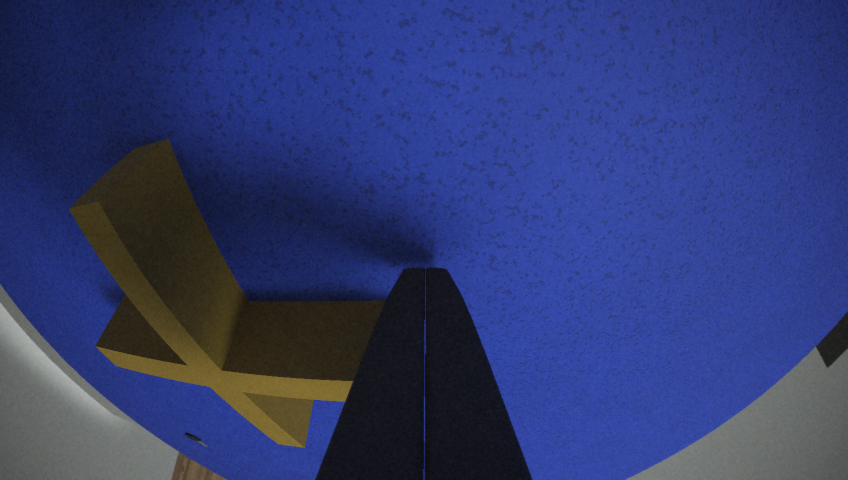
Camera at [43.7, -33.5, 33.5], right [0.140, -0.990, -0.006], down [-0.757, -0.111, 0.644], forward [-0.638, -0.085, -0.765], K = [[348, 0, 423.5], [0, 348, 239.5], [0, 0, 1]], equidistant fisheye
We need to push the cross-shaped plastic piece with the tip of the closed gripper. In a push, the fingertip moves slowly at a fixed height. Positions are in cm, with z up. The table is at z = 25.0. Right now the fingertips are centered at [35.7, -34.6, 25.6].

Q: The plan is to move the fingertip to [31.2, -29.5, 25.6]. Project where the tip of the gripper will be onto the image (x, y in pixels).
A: [291, 333]

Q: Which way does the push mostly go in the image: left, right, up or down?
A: left

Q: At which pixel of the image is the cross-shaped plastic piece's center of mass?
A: [228, 344]

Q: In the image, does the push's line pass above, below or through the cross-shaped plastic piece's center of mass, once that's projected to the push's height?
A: Below it

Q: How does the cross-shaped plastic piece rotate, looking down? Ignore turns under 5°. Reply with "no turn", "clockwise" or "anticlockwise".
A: clockwise

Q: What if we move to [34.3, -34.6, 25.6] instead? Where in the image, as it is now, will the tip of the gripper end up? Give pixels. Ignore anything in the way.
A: [419, 302]

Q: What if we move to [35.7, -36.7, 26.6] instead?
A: [489, 302]

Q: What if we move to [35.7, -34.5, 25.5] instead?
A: [422, 272]

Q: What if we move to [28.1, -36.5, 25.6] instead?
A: [440, 383]
